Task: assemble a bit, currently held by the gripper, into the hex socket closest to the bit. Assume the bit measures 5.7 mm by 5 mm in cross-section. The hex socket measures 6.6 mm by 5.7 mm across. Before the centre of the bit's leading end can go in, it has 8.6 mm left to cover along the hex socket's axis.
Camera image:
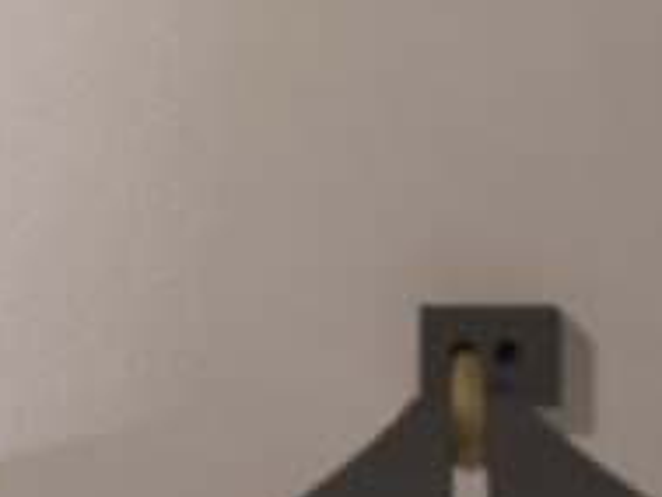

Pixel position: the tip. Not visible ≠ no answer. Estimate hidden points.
(467,364)

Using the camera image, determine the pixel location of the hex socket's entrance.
(463,353)

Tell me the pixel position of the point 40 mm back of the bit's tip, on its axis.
(469,448)

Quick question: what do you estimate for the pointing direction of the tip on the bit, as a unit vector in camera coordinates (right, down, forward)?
[0.00, -0.14, 0.99]

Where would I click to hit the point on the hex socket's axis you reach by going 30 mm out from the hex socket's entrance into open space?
(470,385)

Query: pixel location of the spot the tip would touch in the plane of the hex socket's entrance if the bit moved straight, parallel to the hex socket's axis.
(465,356)

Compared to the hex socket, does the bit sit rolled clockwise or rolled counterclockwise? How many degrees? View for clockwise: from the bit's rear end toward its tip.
Unclear from this view: somewhere between 4° clockwise and 26° counterclockwise. I'd look again from closer, or from another side.

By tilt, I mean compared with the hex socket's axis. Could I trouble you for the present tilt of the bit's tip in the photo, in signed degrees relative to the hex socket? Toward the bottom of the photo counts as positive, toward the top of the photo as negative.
-7°

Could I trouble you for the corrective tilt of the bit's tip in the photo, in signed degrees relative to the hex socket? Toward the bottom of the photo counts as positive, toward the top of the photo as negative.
+7°
